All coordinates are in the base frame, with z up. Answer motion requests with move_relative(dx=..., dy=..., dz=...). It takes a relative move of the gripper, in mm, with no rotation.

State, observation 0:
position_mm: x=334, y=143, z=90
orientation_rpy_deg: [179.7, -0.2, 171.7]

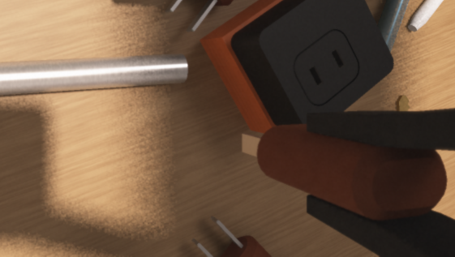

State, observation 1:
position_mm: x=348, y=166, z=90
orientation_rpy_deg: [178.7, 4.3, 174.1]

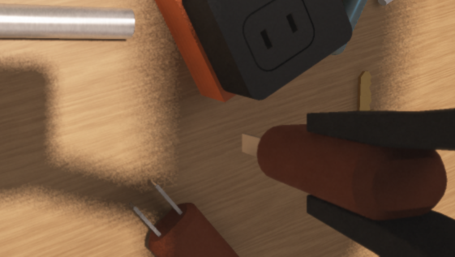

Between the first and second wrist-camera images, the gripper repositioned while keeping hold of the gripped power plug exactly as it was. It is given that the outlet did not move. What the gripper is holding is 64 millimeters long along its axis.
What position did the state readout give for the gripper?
x=348, y=166, z=90
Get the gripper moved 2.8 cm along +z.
move_relative(dx=0, dy=0, dz=28)
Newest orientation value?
[178.7, 4.3, 174.1]
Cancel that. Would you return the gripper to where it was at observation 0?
move_relative(dx=-14, dy=-23, dz=0)
